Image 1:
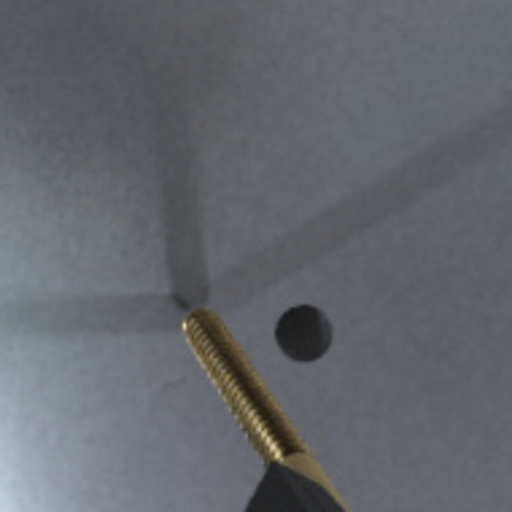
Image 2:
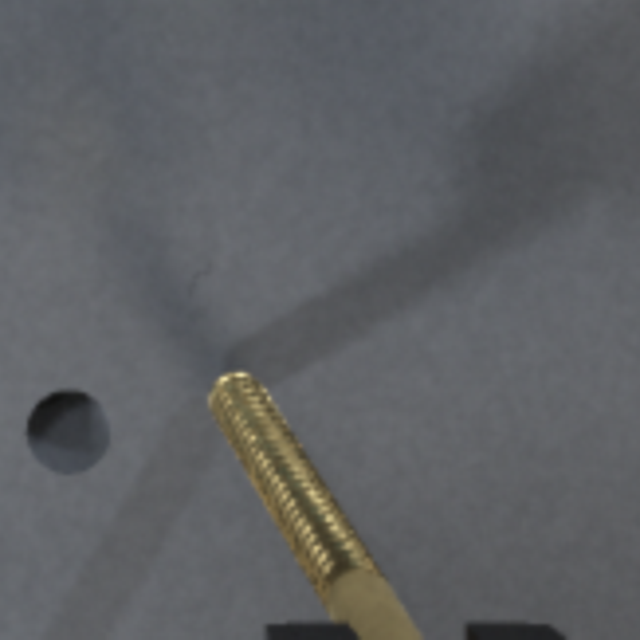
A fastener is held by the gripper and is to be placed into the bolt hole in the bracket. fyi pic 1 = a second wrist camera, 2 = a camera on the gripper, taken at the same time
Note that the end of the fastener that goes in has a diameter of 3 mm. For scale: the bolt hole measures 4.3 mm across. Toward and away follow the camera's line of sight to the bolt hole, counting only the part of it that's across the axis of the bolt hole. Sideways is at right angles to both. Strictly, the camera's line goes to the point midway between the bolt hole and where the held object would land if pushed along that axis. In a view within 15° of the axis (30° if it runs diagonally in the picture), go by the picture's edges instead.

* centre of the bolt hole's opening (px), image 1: (304, 333)
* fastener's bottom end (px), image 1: (201, 325)
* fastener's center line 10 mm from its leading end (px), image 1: (282, 451)
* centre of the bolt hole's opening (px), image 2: (68, 432)
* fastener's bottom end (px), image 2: (237, 400)
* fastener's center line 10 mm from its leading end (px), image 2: (341, 571)
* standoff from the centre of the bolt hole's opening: 1.3 mm
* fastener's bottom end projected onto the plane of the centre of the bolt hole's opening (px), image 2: (225, 381)
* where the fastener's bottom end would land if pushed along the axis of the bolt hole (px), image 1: (192, 313)
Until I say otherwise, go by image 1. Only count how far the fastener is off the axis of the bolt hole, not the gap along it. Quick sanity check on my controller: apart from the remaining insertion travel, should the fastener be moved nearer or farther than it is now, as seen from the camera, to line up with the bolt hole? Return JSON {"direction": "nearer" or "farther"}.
{"direction": "farther"}
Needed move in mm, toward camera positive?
-6.1 mm
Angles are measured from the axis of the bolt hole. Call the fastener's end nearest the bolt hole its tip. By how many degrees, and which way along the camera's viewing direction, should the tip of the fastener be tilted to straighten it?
3.2° away from the camera
